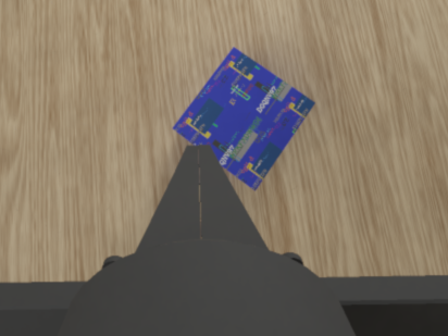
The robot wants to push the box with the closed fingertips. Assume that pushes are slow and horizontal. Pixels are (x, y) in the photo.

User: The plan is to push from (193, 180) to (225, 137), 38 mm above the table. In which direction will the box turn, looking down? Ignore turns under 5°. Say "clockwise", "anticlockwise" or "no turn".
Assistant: no turn
